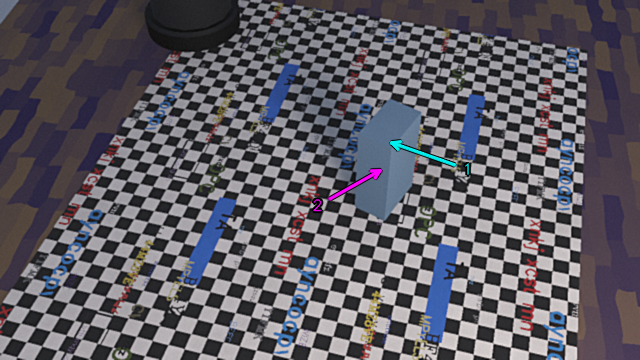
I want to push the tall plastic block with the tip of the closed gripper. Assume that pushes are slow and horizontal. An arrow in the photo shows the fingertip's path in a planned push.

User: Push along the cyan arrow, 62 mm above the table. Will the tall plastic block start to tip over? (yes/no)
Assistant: yes
